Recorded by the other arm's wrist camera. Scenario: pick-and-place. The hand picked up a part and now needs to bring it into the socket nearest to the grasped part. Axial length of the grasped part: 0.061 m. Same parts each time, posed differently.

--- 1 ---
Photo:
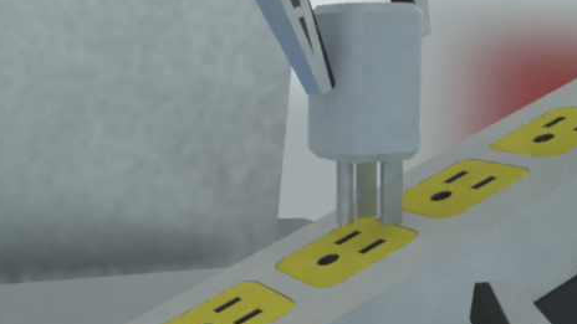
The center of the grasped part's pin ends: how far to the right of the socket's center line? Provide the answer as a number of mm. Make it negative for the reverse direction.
7.3

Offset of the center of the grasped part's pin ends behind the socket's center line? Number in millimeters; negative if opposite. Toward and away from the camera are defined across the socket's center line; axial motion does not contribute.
2.5

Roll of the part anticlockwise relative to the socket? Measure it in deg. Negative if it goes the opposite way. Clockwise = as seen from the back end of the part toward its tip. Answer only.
0

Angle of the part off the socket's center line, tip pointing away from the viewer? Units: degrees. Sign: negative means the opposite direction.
-10
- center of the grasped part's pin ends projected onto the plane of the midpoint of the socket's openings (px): (368, 238)
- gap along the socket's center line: 5.2 mm

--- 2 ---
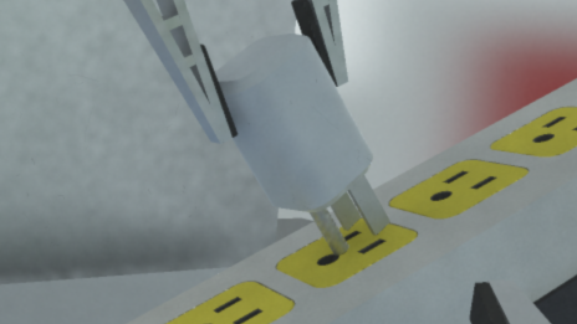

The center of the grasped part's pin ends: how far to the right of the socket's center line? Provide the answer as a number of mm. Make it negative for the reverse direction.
4.0

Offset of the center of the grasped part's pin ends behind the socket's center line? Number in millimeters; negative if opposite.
1.9

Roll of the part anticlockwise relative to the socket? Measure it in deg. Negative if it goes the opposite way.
7

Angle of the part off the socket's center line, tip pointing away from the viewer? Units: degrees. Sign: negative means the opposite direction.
5
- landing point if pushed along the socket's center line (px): (357, 243)
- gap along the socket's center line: 1.6 mm

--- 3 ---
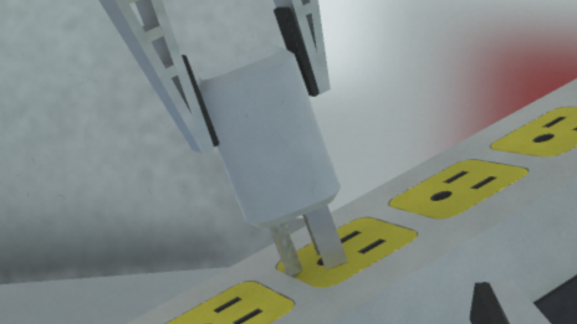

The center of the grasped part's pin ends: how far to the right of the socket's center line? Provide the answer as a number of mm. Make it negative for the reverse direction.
-9.3

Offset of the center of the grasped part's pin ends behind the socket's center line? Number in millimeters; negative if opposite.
-4.0

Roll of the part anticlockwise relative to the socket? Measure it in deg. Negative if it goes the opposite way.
-20

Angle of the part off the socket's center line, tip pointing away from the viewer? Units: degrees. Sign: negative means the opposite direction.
-2
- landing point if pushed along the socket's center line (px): (315, 266)
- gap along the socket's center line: 0.4 mm

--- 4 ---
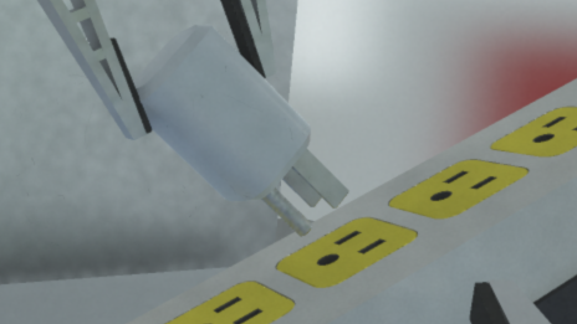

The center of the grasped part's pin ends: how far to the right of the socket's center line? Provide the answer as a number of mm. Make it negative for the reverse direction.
-3.3

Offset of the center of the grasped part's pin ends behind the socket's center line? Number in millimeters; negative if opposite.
-4.7

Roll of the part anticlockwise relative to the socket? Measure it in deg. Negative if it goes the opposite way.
3

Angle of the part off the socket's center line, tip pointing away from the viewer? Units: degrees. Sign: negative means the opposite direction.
3
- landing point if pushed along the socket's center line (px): (335, 260)
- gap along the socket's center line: 14.4 mm

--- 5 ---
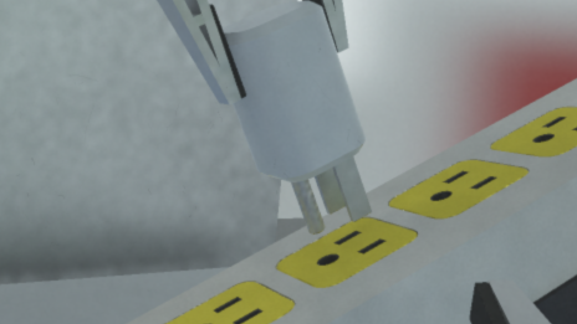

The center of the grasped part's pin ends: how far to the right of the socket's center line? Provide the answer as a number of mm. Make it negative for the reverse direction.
0.0

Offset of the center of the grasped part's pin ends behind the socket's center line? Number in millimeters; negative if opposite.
0.0

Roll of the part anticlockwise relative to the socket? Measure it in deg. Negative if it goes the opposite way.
0

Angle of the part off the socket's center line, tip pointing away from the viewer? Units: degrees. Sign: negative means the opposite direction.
0
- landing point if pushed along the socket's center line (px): (344, 250)
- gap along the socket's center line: 9.1 mm

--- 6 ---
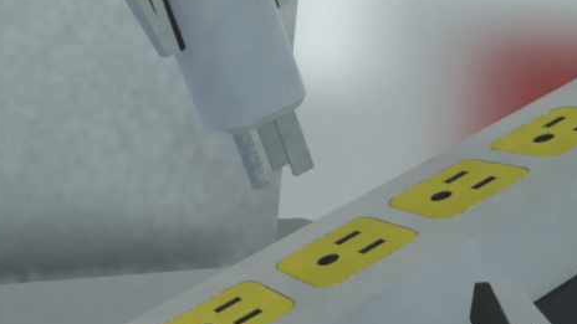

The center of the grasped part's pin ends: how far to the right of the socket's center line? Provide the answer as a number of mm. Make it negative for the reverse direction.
-10.6

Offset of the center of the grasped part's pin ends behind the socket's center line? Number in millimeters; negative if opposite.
5.6

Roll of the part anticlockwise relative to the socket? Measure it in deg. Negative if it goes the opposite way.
0

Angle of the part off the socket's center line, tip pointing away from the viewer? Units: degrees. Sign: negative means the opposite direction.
0
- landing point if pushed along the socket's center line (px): (306, 255)
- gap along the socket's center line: 25.1 mm

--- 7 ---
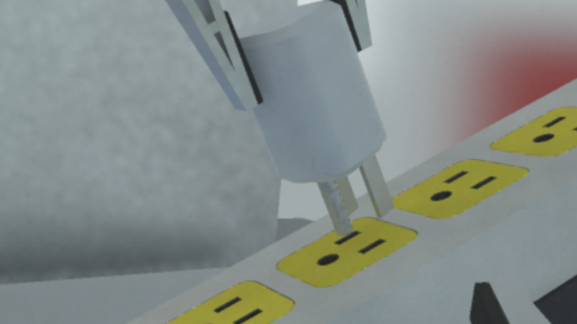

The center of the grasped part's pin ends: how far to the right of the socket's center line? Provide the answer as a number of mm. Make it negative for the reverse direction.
6.0

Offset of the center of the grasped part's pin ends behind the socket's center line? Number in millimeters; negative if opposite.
-1.3

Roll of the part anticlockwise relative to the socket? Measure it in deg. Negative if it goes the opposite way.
19

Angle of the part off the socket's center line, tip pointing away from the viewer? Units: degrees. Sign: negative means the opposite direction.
1
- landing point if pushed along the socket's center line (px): (366, 245)
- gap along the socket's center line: 7.2 mm
